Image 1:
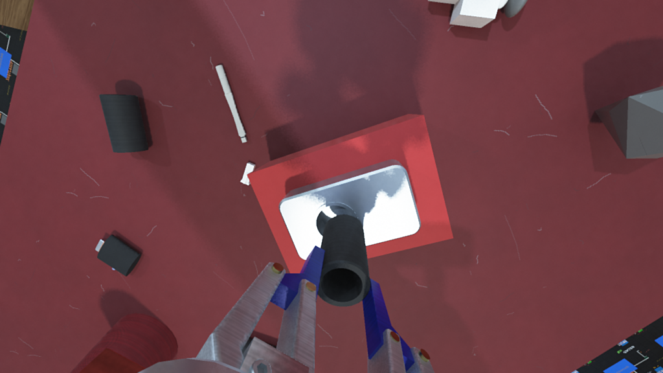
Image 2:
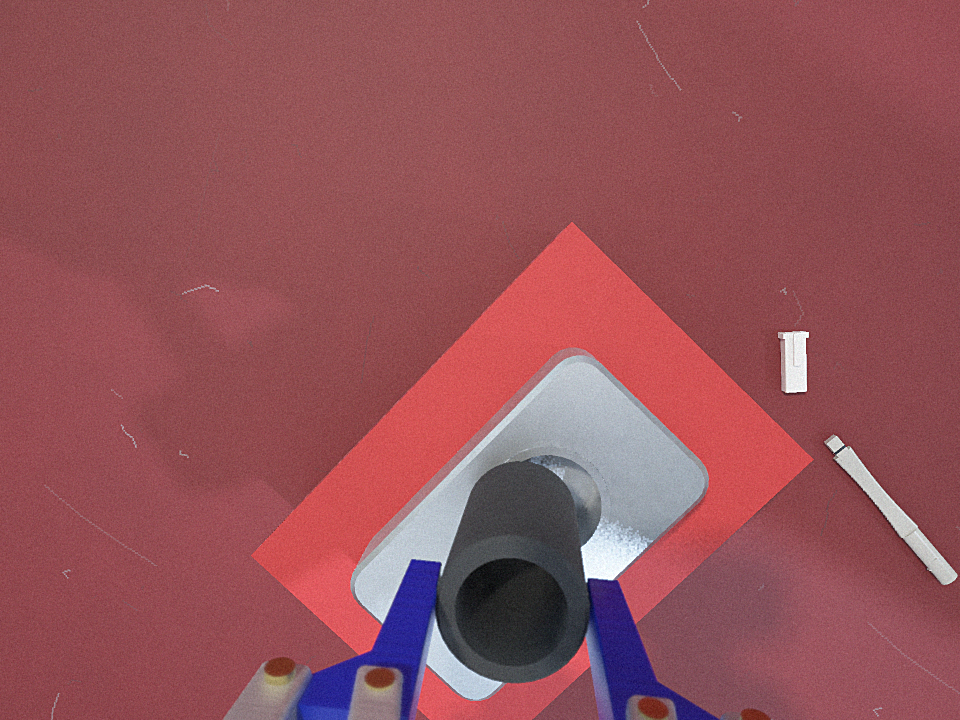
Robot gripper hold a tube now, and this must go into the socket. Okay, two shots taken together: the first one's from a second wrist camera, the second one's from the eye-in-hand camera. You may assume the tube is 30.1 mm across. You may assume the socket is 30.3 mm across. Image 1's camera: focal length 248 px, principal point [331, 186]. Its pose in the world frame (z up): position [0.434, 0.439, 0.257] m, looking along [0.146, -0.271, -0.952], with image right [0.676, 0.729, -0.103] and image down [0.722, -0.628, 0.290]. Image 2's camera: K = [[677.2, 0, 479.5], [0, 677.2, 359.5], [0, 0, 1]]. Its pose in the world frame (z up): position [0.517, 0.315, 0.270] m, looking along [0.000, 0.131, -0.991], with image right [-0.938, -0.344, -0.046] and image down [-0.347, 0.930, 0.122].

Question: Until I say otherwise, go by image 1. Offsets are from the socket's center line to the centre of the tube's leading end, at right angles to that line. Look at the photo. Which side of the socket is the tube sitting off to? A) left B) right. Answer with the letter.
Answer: B
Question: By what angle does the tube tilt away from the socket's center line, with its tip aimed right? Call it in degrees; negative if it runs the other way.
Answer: -2
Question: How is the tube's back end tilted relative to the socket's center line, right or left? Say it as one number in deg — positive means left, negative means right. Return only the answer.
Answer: -2
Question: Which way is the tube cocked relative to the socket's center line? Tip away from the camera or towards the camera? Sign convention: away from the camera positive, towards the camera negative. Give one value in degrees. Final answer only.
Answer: -1
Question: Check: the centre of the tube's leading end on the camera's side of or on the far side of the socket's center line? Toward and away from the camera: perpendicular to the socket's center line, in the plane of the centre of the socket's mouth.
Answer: far side
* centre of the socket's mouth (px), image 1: [335, 224]
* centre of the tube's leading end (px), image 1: [343, 232]
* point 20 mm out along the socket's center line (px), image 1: [332, 236]
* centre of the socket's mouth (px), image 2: [547, 507]
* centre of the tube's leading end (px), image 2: [520, 514]
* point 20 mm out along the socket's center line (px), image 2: [552, 533]
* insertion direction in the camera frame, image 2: [0.05, -0.12, 0.99]
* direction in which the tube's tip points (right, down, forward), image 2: [0.09, -0.11, 0.99]
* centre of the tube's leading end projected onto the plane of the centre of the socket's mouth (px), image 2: [520, 506]
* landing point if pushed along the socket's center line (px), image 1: [344, 228]
